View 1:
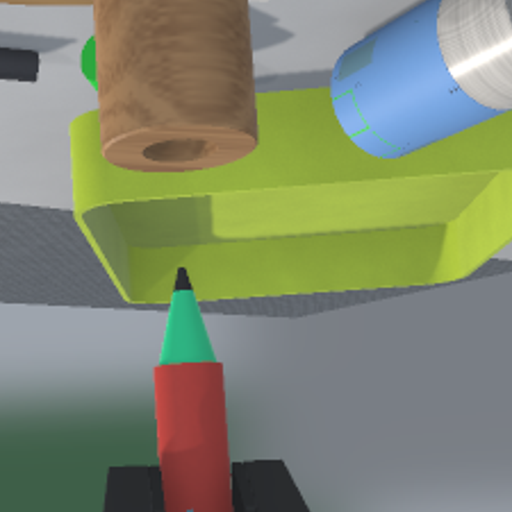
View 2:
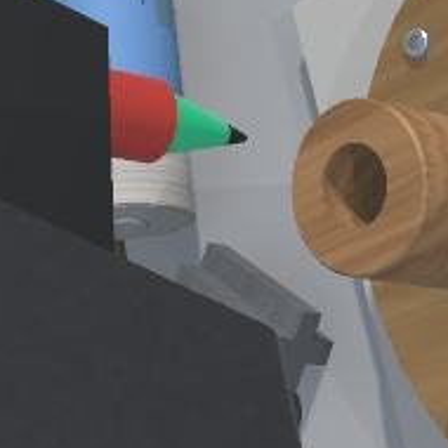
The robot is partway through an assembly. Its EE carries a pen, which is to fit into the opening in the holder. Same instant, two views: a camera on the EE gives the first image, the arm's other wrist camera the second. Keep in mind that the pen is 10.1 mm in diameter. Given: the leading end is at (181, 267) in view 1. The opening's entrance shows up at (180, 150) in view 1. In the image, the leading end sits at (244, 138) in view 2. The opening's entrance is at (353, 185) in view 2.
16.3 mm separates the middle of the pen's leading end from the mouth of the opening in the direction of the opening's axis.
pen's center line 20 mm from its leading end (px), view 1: (190, 403)
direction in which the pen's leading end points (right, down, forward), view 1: [-0.06, -0.99, 0.12]
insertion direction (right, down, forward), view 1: [-0.06, -0.99, 0.12]
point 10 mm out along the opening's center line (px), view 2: (295, 175)
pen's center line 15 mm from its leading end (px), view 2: (147, 120)
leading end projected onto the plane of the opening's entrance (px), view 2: (339, 156)
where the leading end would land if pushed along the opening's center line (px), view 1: (174, 160)

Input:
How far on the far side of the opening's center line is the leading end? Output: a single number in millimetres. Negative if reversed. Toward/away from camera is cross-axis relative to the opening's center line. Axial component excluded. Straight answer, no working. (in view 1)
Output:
4.5

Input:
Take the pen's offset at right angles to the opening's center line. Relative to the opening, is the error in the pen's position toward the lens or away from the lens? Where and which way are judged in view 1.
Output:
Away from the lens

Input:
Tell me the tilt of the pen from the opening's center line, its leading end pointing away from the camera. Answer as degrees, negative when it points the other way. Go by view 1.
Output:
0
